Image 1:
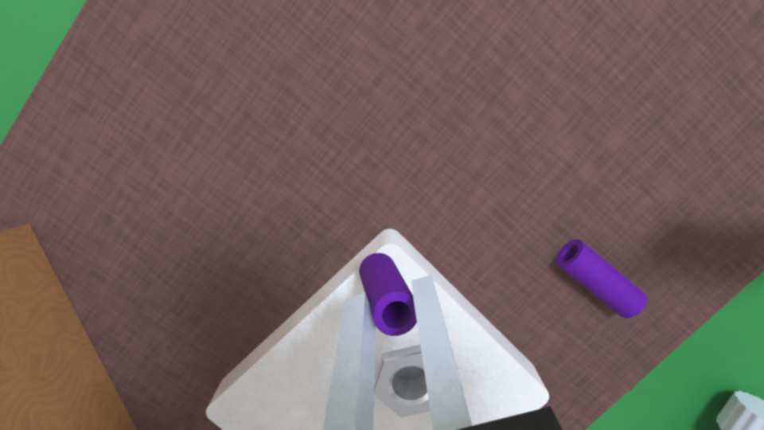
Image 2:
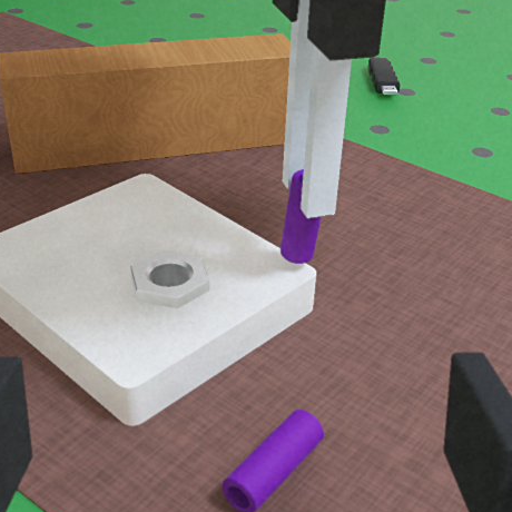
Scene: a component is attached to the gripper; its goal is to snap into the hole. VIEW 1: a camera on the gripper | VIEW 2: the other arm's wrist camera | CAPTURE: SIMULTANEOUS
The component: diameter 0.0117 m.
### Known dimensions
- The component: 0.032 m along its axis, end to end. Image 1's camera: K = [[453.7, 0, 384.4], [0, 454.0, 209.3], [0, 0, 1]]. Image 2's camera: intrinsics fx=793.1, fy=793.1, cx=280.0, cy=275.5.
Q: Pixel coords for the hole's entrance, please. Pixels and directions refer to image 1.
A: (411, 385)
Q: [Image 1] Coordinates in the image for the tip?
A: (377, 270)
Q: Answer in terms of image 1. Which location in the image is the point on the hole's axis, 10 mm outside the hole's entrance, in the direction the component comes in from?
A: (413, 406)
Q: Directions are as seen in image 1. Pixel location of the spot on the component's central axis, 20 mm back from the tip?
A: (388, 295)
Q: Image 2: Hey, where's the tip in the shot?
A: (296, 251)
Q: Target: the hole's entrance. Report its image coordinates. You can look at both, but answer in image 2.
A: (169, 272)
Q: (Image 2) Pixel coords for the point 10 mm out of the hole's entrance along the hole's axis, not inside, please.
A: (168, 247)
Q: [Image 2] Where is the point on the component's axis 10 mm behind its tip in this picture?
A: (300, 230)
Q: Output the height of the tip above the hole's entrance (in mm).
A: 1
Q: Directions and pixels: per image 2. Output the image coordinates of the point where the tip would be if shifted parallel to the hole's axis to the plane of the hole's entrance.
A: (296, 254)
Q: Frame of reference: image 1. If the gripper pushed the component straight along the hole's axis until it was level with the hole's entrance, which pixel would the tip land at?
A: (377, 269)
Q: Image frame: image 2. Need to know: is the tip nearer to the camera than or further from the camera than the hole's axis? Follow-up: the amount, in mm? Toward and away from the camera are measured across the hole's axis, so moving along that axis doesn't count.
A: 12 mm further
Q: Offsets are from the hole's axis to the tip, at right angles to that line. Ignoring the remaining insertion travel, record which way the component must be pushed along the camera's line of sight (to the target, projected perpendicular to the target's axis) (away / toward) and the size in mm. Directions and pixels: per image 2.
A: Toward, 12 mm
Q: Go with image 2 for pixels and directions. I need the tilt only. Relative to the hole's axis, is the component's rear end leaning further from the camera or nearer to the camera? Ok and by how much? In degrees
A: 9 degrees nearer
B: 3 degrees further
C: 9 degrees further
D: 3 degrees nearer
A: A
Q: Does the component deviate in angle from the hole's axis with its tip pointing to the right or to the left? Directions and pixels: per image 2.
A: left
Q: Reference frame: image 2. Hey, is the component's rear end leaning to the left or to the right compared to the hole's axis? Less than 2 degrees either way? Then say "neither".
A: right
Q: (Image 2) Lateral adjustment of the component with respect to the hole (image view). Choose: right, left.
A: Left
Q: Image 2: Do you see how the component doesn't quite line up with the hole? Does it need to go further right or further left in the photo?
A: It needs to go further left.
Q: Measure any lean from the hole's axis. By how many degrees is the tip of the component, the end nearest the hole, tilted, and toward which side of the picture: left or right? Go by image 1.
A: 9° to the left
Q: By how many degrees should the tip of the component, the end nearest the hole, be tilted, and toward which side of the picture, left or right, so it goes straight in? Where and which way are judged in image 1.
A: 9° to the right
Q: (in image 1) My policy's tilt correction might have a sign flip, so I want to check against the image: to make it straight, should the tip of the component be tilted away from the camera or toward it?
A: The tip should be tilted toward the camera.
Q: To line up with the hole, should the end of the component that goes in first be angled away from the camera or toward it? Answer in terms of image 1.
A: toward
